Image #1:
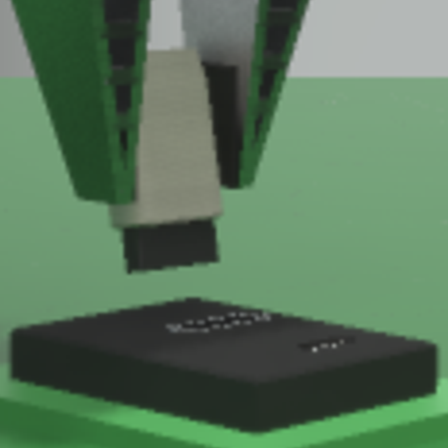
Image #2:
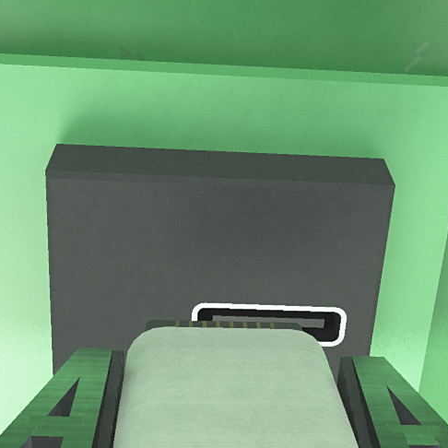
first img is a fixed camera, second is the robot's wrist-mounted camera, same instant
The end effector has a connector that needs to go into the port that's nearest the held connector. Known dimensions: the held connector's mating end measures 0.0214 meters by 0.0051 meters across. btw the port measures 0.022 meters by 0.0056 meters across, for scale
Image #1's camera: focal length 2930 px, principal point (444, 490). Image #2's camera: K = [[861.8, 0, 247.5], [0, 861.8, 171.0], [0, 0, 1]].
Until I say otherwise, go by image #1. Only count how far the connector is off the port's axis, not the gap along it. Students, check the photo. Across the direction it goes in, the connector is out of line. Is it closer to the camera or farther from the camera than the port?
Closer
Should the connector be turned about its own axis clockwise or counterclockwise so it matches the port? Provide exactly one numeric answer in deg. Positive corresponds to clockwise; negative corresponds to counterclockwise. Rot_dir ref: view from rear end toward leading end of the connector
0
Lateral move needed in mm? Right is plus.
8.9 mm
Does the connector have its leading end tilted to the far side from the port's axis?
no
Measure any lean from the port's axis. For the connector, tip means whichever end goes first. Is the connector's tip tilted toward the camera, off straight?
Yes.
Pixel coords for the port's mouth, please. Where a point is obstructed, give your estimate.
(219, 322)
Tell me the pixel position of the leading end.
(173, 267)
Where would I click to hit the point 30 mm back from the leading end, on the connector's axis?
(153, 113)
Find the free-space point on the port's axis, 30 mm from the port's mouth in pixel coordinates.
(219, 169)
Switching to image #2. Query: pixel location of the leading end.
(223, 337)
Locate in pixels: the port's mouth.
(268, 324)
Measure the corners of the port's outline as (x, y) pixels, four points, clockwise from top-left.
(197, 306), (342, 311), (338, 342), (196, 337)
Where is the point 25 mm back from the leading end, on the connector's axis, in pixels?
(233, 433)
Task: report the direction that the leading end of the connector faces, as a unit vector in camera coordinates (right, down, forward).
[-0.07, -0.23, 0.97]
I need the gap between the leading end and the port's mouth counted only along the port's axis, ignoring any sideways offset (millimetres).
11.0 mm
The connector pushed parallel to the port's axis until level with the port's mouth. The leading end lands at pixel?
(222, 293)
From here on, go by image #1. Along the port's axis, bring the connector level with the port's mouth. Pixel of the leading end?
(173, 323)
